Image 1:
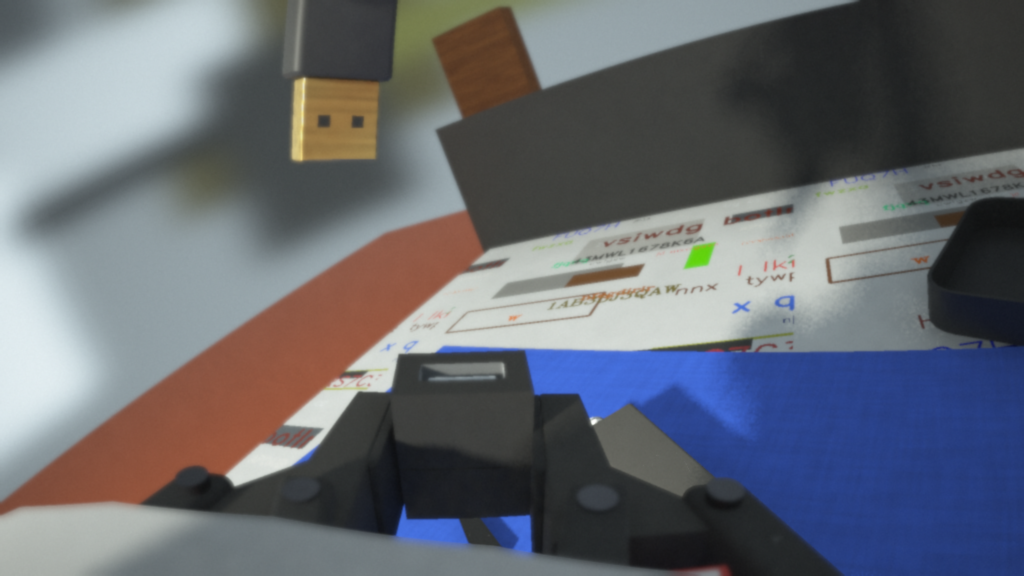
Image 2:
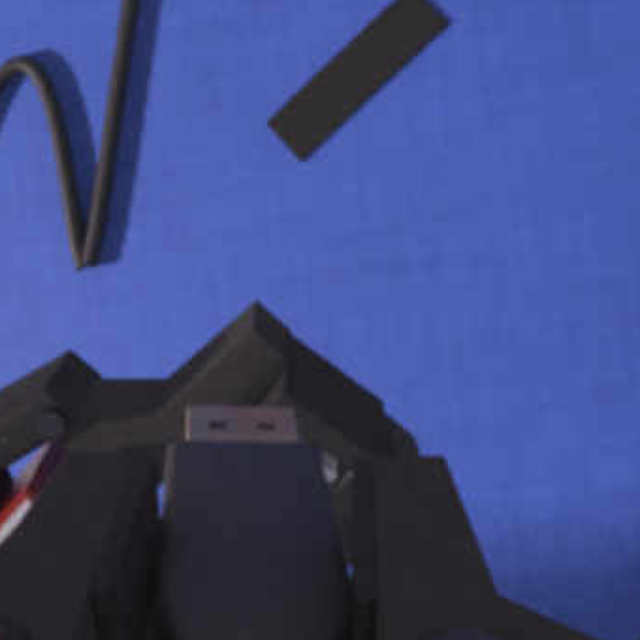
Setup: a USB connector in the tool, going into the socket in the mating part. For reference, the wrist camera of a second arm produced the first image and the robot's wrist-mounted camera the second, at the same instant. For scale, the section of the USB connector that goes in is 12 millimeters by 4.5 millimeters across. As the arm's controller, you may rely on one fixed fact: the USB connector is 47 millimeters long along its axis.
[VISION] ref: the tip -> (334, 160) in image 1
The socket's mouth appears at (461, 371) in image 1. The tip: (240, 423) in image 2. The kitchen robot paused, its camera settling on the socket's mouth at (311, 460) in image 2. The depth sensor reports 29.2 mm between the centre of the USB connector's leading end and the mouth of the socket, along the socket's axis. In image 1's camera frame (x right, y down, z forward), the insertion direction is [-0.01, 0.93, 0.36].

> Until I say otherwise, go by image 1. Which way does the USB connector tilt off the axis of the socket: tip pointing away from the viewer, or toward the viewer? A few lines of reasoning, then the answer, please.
Tip at (334, 160)
20 mm back along its center line: (341, 26)
If it were straight, that would be at (329, 25)
The difference has a component of 1.6 px away from the viewer
At about 0.91 px/mm, that's 1.6 / 0.91 = 1.8 mm
Its rear end leans asin(1.8 / 20) = 5° that way, so its tip points toward the viewer
So: toward

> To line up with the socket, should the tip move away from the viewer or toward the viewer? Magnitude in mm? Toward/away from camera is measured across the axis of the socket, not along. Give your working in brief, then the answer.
Image 1: tip at (334, 160), socket at (461, 371)
Image 2: tip at (240, 423), socket at (311, 460)
Let g be the gap along the axis, d the offset away from image 1's camera, and s the offset to the right in image 1
s ≈ -16.6 mm
In image 1 it looks 31.1 mm out along the axis: 0.87 g + 0.49 d + 0.06 s = 31.1
In image 2 it looks -3.7 mm out along the axis: 0.47 g - 0.78 d + 0.41 s = -3.7
Solving: g = 29.2 mm, d = 13.6 mm
So: 13.6 mm toward

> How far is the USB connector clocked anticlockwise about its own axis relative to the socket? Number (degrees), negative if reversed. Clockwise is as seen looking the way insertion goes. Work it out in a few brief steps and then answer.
Across its tip, its midline runs from (295, 161) to (370, 159)
Matched to the socket, that would run from (295, 159) to (373, 160)
So it's rolled about 35° anticlockwise
So: 35

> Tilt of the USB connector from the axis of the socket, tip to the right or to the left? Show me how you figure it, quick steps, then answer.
Tip at (334, 160)
20 mm back along its center line: (341, 26)
If it were straight, that would be at (329, 25)
The difference has a component of 10.8 px to the right
At about 6.81 px/mm, that's 10.8 / 6.81 = 1.6 mm
Its rear end leans asin(1.6 / 20) = 5° that way, so its tip points to the left
So: left

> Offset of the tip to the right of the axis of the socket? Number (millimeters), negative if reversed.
-16.6

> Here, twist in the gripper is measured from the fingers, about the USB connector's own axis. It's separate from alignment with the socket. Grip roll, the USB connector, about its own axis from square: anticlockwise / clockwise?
clockwise

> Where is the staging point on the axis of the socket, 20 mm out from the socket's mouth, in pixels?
(457, 237)

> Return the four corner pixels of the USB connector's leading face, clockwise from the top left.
(291, 160), (364, 159), (376, 160), (300, 161)

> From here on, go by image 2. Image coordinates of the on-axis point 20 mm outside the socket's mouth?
(308, 532)

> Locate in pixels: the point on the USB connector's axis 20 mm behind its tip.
(245, 507)

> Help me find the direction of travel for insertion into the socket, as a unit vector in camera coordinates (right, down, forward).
[0.00, -0.33, 0.94]

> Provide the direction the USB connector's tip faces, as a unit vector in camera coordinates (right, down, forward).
[-0.12, -0.29, 0.95]

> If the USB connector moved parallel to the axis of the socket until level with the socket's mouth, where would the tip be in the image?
(258, 331)

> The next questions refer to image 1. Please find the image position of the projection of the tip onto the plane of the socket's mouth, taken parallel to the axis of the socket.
(350, 338)

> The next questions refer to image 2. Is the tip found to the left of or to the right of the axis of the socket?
left
